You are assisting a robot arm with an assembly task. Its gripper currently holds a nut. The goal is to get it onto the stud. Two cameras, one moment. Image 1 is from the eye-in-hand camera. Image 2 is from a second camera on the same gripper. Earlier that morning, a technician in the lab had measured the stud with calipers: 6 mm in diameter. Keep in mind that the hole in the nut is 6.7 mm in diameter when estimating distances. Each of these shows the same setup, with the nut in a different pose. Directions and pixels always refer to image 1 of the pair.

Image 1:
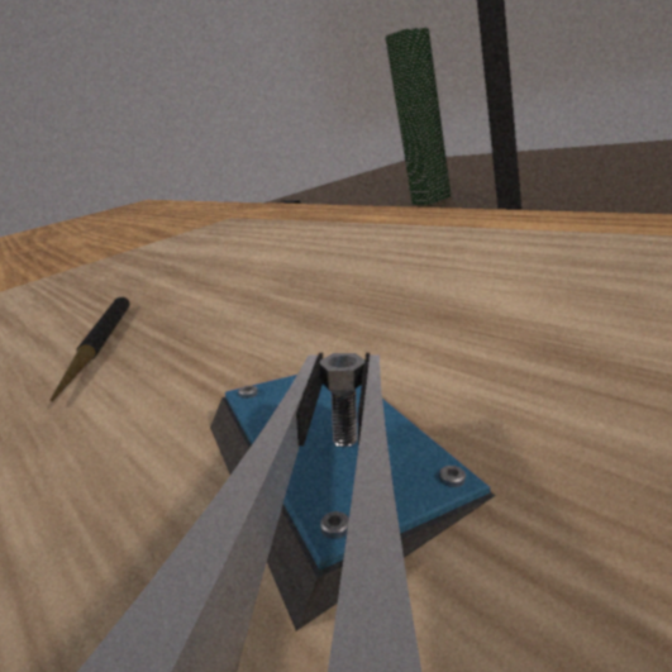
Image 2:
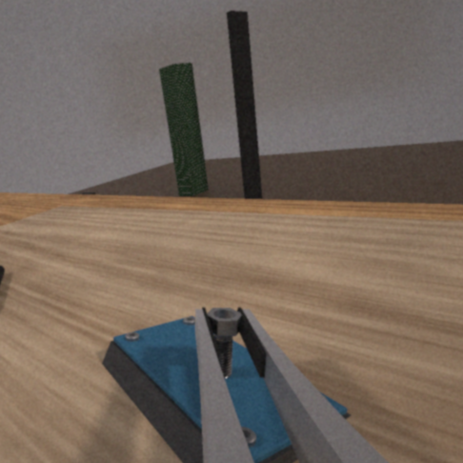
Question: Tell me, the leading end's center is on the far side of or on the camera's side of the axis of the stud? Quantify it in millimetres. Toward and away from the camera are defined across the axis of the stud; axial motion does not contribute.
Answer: 0.0 mm

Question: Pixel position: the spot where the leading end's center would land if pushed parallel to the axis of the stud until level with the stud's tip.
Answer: (343, 390)

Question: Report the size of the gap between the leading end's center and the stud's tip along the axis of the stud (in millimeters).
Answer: 2.2 mm

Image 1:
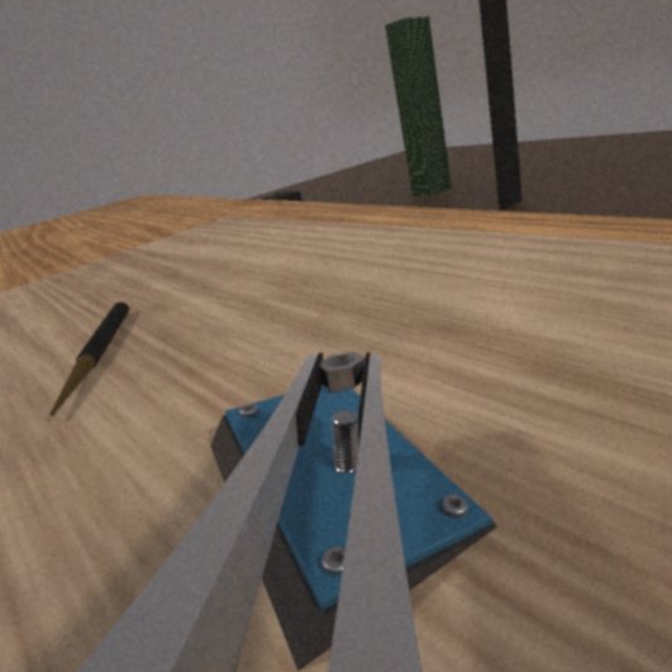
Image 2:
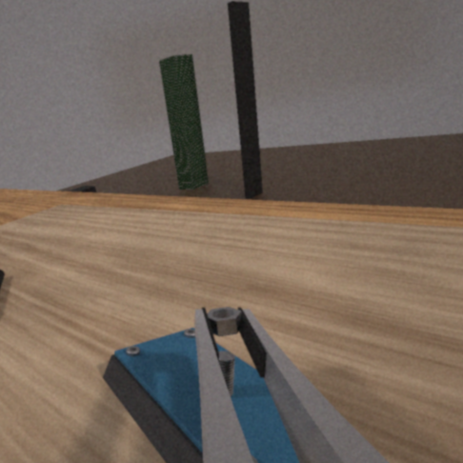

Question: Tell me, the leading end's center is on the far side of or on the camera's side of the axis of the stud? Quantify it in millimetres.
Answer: far side, 2.4 mm

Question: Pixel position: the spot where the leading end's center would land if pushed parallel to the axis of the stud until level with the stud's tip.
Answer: (345, 411)

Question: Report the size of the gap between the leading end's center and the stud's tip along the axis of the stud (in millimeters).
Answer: 7.7 mm
